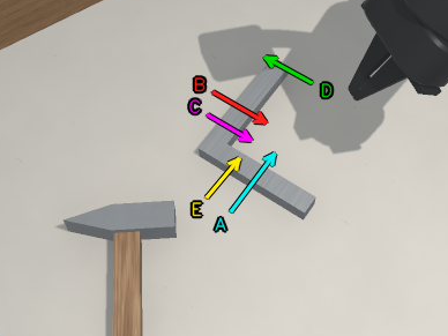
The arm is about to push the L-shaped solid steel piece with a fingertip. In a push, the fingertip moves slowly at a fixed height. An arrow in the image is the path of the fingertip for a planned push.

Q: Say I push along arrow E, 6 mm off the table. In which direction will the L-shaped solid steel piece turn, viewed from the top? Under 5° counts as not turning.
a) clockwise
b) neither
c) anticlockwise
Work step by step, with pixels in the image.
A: The push goes from [207, 197] to [238, 159].
In the image, it goes mostly up.
The center of mass is at [253, 139].
The push's line passes through the center of mass.
Pushing up, through the center of mass, slides it with almost no turn.
Answer: b
